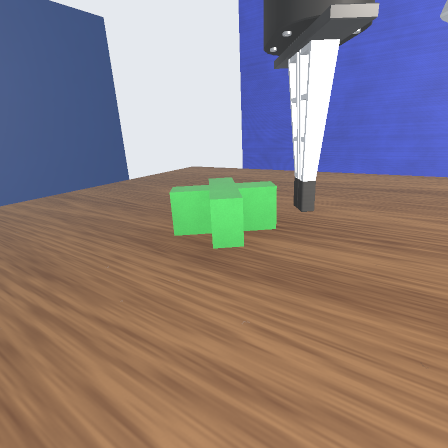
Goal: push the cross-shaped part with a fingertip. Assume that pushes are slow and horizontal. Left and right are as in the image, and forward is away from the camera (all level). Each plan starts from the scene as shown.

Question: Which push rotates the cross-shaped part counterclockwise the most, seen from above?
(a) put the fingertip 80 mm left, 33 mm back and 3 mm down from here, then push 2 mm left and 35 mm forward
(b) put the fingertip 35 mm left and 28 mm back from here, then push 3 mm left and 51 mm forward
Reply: (b)

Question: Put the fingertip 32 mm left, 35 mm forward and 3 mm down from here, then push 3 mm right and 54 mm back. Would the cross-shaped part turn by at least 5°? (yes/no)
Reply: yes

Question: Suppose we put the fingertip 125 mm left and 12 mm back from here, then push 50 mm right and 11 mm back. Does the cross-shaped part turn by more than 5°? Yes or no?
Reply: Yes
